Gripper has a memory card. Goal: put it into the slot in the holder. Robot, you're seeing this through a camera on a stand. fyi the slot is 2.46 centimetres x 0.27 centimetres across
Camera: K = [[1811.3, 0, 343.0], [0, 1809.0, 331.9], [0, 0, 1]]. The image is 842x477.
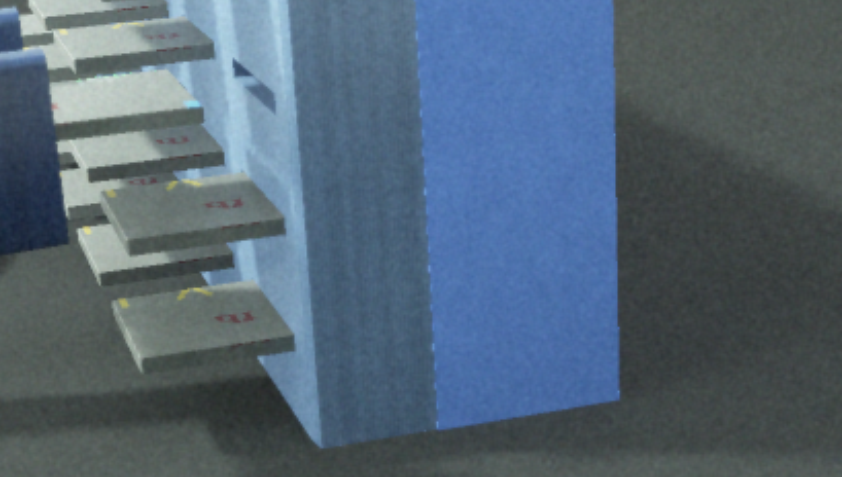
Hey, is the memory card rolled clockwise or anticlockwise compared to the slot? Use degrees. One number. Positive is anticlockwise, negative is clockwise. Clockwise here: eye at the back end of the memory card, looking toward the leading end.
0
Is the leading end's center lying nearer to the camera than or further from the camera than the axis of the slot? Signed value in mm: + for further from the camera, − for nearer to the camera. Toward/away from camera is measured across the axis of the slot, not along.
+0.2
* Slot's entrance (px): (253, 85)
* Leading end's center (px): (185, 94)
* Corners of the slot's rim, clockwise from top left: (232, 57), (274, 93), (276, 115), (234, 77)
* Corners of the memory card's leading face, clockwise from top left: (168, 69), (203, 105), (204, 123), (169, 85)
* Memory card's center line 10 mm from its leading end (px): (105, 104)
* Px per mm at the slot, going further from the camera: 1.6
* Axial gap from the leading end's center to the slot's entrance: 8.5 mm
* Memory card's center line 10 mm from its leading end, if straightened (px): (105, 104)
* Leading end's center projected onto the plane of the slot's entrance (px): (253, 86)
